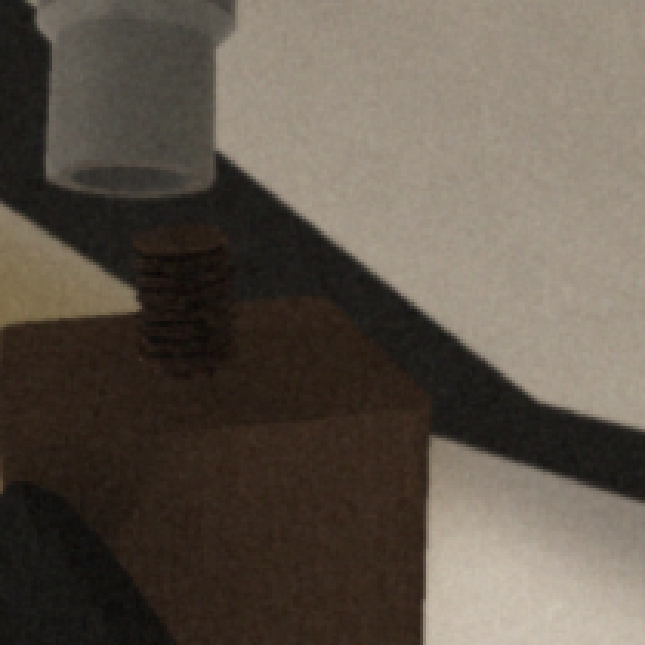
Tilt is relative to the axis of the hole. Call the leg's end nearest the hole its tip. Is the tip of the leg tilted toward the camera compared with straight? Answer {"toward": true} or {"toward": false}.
{"toward": true}

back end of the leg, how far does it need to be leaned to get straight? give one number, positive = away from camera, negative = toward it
-21.9°

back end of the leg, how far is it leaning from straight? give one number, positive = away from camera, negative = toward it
+21.9°

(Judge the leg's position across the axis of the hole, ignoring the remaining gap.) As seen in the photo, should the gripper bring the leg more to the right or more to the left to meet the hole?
It should bring it more to the left.

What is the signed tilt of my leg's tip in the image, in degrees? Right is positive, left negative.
-5.2°
